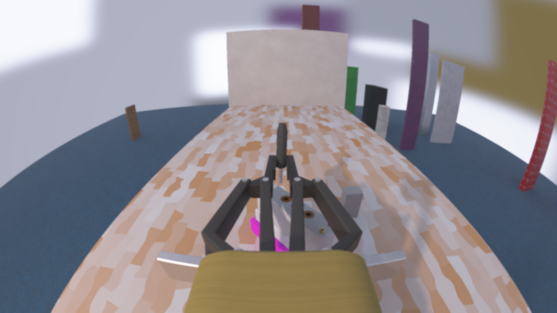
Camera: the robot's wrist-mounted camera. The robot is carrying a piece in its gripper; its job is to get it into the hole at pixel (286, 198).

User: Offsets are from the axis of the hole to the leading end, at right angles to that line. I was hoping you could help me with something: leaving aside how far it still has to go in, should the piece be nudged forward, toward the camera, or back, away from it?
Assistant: forward
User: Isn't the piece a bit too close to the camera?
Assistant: No
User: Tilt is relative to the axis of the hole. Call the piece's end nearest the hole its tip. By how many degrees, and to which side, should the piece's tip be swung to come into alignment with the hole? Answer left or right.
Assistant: 2 degrees, right
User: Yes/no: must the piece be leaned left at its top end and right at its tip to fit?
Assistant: yes
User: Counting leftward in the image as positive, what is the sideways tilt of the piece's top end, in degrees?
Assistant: -2°
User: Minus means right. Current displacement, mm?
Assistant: 5.5 mm
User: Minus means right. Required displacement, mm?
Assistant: -5.5 mm
